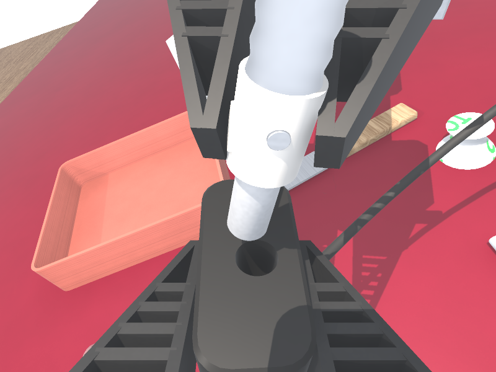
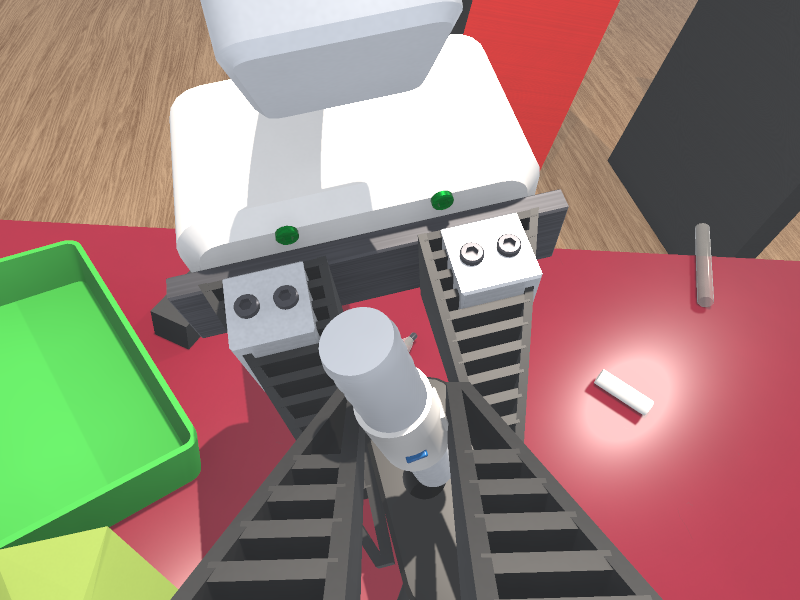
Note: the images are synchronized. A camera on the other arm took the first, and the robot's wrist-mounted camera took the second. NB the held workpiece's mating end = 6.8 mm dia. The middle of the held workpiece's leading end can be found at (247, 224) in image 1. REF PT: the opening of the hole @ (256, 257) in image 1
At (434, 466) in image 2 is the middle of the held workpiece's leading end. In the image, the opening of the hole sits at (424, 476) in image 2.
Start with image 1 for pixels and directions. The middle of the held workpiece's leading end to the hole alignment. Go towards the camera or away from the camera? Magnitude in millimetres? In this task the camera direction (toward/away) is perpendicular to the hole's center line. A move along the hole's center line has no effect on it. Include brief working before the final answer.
Image 1: tip at (247, 224), hole at (256, 257)
Image 2: tip at (434, 466), hole at (424, 476)
Let g be the gap along the axis, d the offset away from image 1's camera, and s the offset to the right in image 1
s ≈ -1.8 mm
In image 1 it looks 5.3 mm out along the axis: 0.56 g + 0.83 d + 0.02 s = 5.3
In image 2 it looks 1.3 mm out along the axis: 0.31 g - 0.95 d - 0.06 s = 1.3
Solving: g = 7.7 mm, d = 1.3 mm
=> 1.3 mm towards
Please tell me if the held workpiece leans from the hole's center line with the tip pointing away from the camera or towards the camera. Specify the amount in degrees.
1° away
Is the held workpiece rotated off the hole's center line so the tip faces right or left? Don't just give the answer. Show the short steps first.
Tip at (247, 224)
30 mm back along its center line: (290, 49)
If it were straight, that would be at (247, 43)
The difference has a component of 43.3 px right
At about 9.47 px/mm, that's 43.3 / 9.47 = 4.6 mm
Its tail end leans asin(4.6 / 30) = 9° that way, so its tip points left
=> left
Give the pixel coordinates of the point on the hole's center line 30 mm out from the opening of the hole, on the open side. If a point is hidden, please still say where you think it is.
(261, 112)
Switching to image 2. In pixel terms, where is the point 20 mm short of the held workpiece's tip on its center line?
(405, 420)
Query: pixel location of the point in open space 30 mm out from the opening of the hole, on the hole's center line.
(411, 403)
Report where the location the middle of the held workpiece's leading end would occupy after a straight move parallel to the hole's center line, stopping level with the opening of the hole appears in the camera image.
(436, 481)
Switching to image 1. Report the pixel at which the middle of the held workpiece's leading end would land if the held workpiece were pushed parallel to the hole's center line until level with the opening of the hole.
(247, 251)
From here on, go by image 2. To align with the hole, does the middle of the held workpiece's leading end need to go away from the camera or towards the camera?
away
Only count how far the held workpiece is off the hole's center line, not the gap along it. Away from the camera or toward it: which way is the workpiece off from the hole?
toward
